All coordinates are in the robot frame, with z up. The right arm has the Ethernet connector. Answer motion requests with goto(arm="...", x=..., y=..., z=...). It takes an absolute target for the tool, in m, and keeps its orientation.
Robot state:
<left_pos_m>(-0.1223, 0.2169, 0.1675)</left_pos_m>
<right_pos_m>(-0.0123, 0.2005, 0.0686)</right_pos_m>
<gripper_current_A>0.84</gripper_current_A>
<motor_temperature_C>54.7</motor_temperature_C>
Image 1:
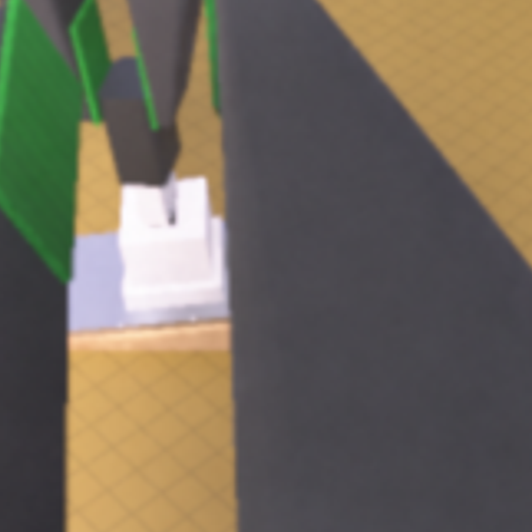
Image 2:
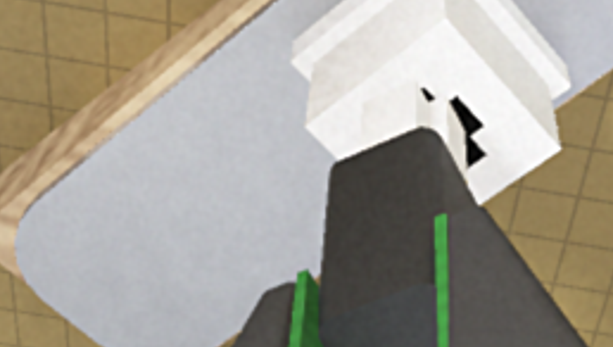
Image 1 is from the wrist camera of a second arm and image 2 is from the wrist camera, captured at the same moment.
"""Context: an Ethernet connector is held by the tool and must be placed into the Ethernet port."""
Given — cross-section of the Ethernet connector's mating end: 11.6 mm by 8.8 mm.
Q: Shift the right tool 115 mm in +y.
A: goto(arm="right", x=-0.0123, y=0.3155, z=0.0686)
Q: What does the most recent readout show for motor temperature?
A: 54.7 C
